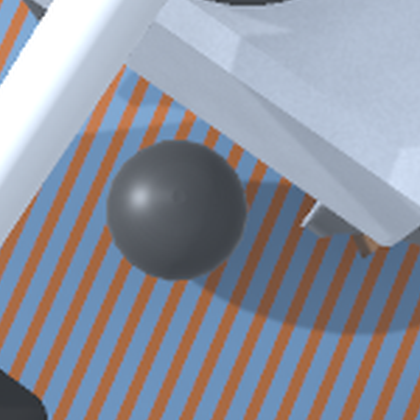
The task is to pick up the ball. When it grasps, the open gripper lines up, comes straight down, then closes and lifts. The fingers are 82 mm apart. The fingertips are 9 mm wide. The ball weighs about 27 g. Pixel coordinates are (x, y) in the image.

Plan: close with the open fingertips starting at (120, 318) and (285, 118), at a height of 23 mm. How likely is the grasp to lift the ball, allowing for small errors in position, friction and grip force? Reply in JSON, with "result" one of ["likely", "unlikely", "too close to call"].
{"result": "likely"}
